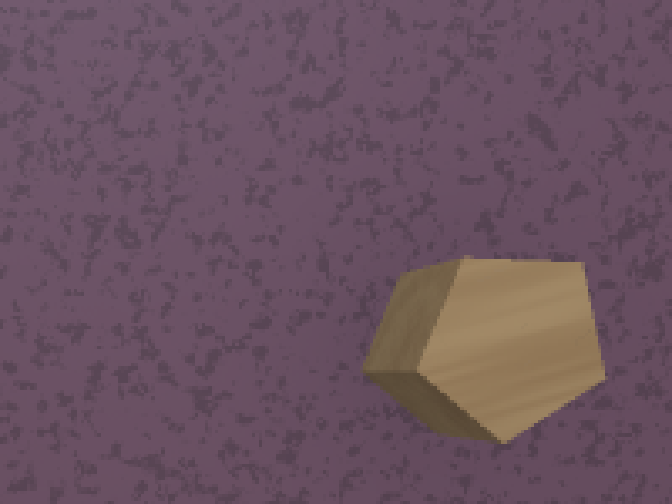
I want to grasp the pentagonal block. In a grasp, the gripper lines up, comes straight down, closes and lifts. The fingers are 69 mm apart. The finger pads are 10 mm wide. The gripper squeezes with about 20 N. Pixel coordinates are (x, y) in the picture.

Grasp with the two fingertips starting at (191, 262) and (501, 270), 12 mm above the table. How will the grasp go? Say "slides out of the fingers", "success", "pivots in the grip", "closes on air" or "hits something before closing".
hits something before closing
